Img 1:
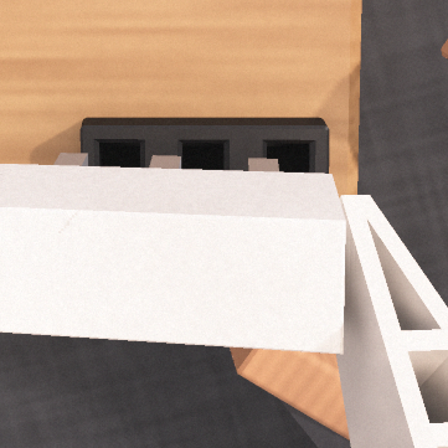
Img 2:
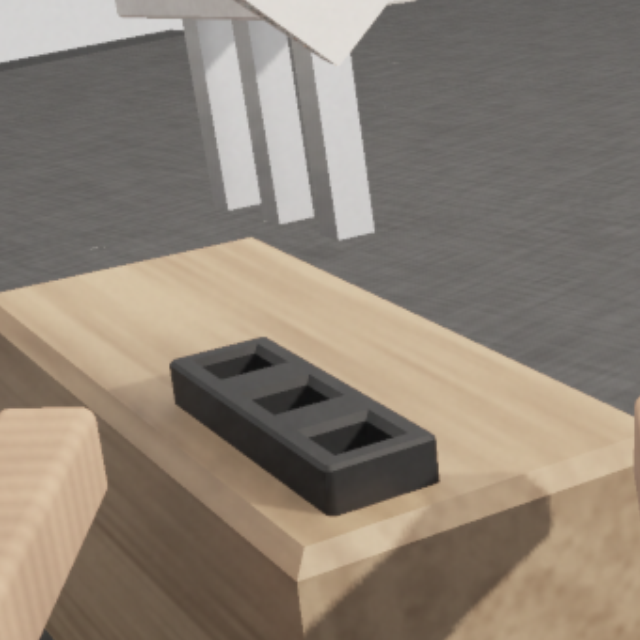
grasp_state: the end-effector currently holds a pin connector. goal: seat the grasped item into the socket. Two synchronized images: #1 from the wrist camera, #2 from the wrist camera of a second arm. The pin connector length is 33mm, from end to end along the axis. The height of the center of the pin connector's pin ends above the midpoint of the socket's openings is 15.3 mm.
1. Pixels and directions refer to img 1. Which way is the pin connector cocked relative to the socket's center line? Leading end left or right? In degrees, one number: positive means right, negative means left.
+4.5

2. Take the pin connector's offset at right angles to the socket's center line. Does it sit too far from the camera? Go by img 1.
No.

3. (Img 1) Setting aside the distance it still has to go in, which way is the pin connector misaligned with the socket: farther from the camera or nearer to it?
Nearer

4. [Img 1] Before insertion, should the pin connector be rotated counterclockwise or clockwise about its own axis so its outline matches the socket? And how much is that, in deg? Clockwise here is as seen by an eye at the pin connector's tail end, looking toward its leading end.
0.1 deg clockwise

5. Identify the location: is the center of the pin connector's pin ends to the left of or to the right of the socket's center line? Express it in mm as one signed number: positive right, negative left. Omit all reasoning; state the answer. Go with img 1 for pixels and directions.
-5

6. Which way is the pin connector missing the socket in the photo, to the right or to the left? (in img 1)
It's missing it to the left.
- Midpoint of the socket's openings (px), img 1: [203, 164]
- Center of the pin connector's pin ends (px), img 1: [166, 169]
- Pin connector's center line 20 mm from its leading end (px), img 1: [153, 227]
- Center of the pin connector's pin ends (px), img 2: [288, 218]
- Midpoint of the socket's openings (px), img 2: [292, 394]
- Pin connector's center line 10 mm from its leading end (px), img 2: [272, 112]
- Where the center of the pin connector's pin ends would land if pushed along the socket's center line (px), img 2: [306, 368]
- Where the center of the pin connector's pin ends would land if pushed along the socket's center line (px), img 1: [166, 136]
